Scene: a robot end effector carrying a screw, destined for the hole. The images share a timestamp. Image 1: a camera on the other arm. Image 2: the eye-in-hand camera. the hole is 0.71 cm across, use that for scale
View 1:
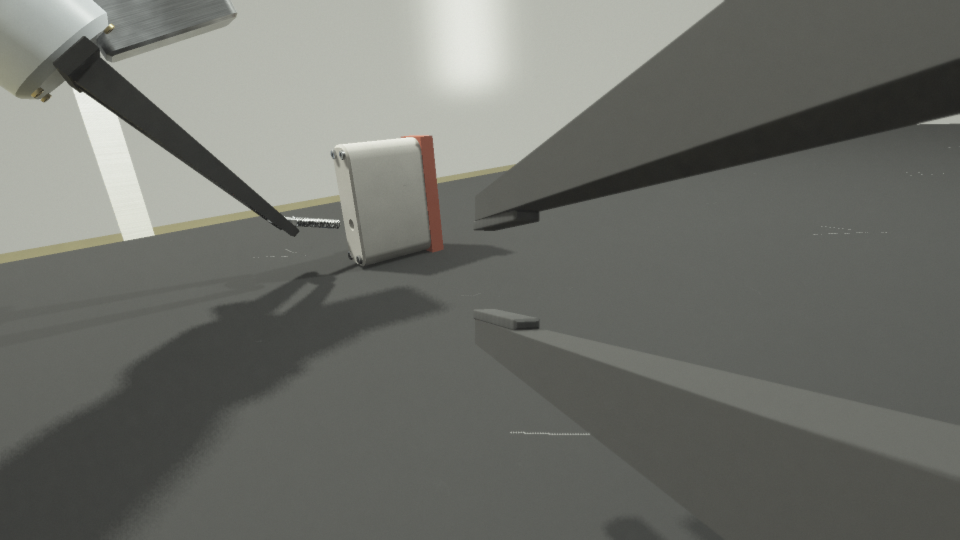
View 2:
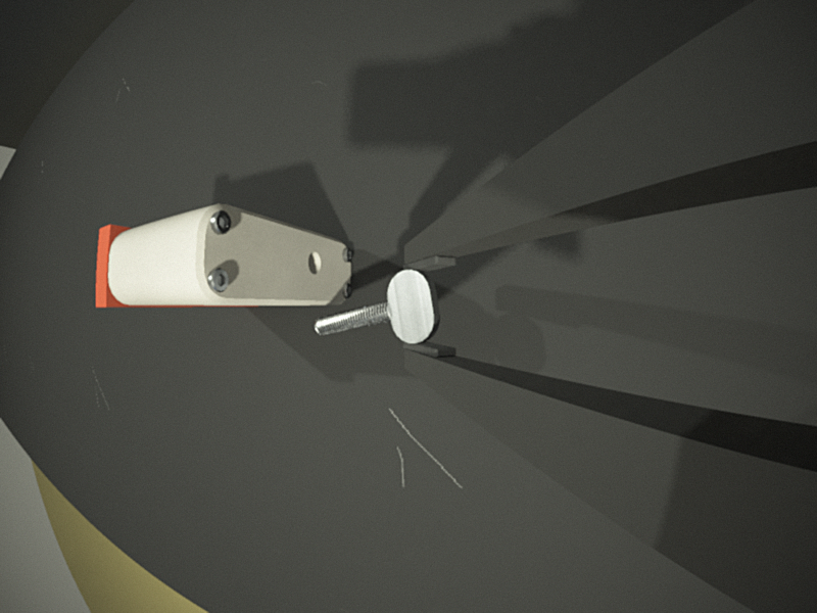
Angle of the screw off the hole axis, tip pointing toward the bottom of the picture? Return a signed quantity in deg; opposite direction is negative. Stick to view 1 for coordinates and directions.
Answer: +14
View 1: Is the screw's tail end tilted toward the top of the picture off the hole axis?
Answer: Yes
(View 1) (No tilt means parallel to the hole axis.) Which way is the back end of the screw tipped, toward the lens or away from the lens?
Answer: Toward the lens
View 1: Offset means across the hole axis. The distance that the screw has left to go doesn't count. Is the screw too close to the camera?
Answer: No.
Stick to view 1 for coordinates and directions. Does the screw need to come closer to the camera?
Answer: Yes.
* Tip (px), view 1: (338, 224)
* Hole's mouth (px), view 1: (351, 224)
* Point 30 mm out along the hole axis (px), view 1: (303, 234)
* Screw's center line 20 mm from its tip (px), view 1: (309, 222)
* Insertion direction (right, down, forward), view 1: [0.79, -0.25, 0.56]
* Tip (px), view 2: (321, 326)
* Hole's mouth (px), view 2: (314, 263)
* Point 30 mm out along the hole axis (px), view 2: (400, 258)
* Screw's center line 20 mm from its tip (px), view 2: (365, 316)
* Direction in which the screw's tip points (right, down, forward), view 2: [-0.81, 0.17, 0.56]
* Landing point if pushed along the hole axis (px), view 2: (318, 326)
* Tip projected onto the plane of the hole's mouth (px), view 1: (339, 224)
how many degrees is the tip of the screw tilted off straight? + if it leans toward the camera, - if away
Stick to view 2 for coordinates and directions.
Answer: -16°
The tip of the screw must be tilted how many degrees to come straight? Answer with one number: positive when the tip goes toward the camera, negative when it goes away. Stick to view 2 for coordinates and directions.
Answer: +16°
